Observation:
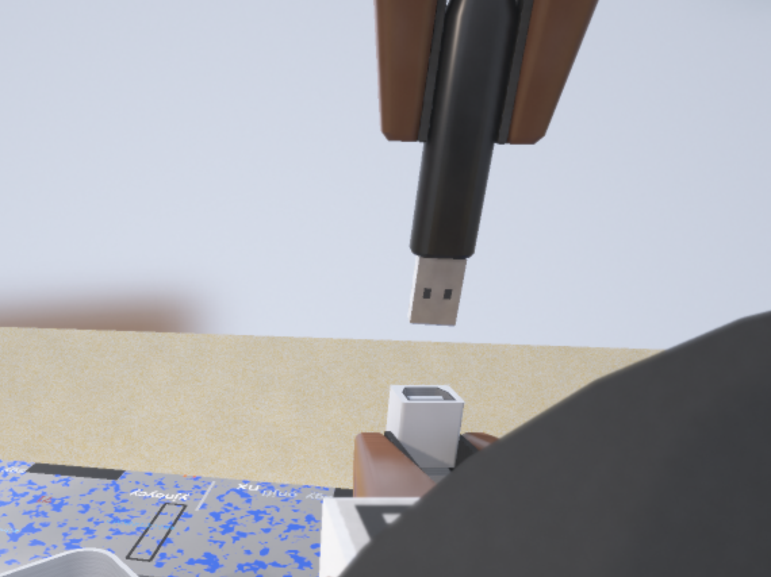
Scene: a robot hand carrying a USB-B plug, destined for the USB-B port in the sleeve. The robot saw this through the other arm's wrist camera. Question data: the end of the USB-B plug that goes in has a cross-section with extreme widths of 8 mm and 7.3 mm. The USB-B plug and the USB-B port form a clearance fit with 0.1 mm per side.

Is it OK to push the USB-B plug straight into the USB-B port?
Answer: No. Swing the USB-B plug's back end 2 degrees left and 5 degrees away from the camera, pivoting on its leading end. Turn it 8 degrees counterclockwise, as seen from its back end. Shift the USB-B plug 0.9 mm right and 2.1 mm toward the camera. Then guide it straight in.
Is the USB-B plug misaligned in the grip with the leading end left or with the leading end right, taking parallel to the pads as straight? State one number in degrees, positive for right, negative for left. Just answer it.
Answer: 0
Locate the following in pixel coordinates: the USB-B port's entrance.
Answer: (426, 393)
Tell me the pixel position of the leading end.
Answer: (429, 319)
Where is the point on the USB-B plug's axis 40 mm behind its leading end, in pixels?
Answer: (470, 68)
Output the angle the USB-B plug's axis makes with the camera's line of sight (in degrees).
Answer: 74 degrees
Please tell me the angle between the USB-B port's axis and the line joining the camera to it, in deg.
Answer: 73 degrees
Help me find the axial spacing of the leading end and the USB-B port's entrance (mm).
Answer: 13.5 mm
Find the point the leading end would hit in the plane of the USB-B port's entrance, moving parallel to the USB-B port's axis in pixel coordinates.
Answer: (421, 389)
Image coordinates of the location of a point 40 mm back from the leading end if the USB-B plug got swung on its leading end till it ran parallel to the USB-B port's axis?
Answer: (459, 70)
